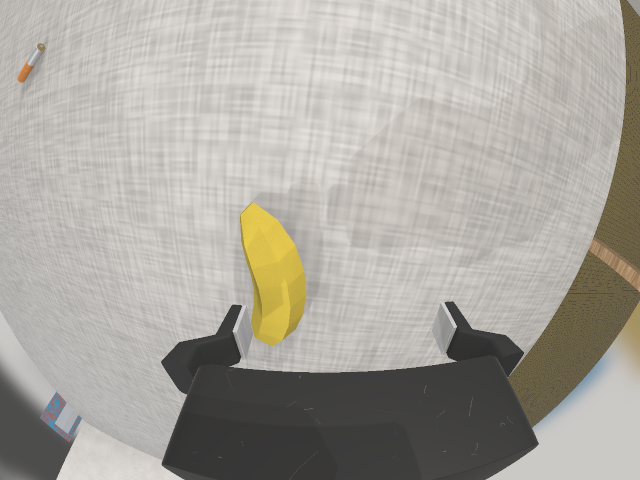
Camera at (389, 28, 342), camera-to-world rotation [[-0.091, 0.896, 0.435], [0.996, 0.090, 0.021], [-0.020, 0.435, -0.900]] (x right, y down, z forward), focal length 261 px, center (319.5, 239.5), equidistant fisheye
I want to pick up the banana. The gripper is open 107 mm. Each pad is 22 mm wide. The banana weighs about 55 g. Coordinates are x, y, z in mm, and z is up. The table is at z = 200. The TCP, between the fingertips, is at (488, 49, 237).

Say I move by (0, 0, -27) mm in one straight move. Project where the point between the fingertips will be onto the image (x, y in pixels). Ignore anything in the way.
(342, 292)

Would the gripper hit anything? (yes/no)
yes
